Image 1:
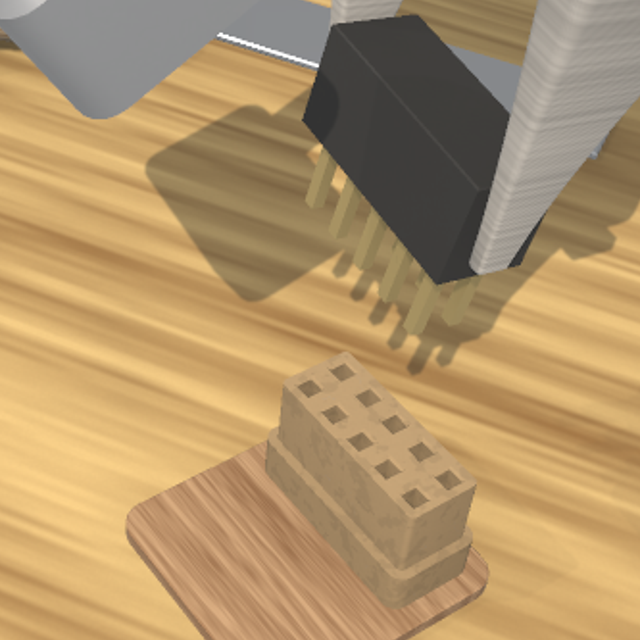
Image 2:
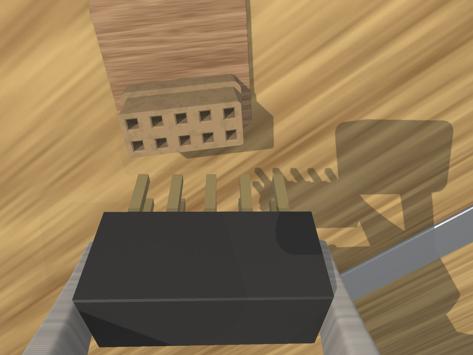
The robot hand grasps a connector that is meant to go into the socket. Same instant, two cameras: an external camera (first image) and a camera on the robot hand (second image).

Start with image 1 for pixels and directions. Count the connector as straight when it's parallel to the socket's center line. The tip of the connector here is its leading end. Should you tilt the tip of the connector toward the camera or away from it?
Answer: away
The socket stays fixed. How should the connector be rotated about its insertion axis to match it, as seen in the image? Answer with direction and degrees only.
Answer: counterclockwise 5 degrees
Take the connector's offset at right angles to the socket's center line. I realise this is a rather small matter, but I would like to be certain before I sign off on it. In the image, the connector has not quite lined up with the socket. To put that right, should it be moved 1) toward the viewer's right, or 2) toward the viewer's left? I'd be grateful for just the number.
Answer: 1
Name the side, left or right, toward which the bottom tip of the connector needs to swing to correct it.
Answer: right
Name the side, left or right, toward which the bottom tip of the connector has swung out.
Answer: left
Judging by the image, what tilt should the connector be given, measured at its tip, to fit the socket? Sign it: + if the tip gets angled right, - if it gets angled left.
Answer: 10°
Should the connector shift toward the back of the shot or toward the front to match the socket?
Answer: Toward the front
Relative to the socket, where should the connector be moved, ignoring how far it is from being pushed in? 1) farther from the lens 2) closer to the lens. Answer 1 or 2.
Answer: 2
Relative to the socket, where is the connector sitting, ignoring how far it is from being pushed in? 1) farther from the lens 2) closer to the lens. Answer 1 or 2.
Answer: 1
